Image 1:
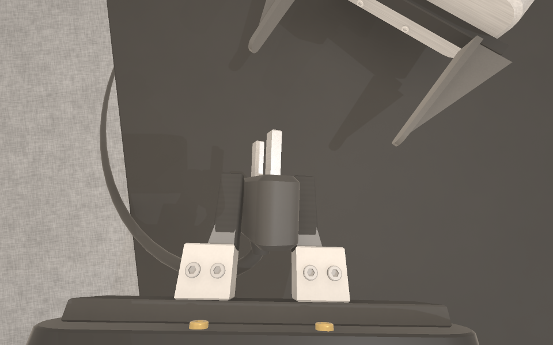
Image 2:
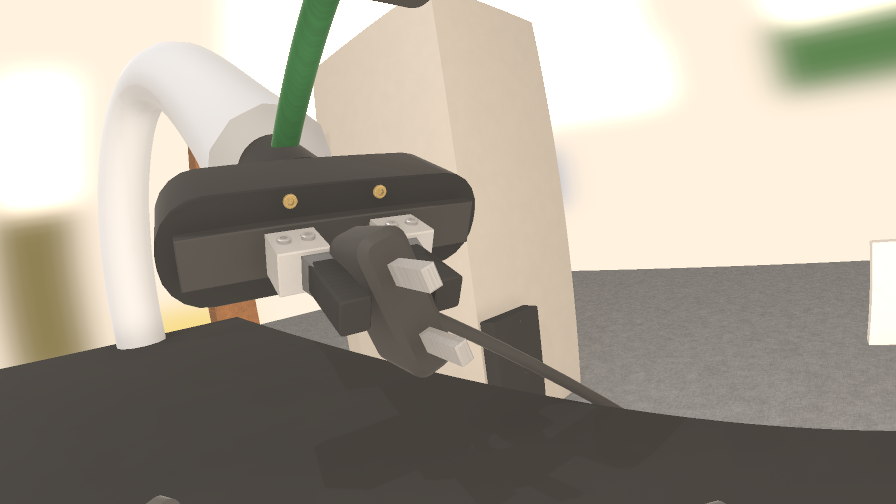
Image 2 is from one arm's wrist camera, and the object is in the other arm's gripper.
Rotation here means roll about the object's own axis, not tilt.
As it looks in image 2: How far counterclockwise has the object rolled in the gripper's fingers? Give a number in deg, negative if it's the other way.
+19
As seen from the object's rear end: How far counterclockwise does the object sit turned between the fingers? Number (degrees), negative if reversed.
-19
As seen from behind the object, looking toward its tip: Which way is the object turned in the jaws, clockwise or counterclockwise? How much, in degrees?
Clockwise, 19°
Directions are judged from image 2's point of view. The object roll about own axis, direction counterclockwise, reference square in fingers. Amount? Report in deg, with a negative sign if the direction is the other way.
+19
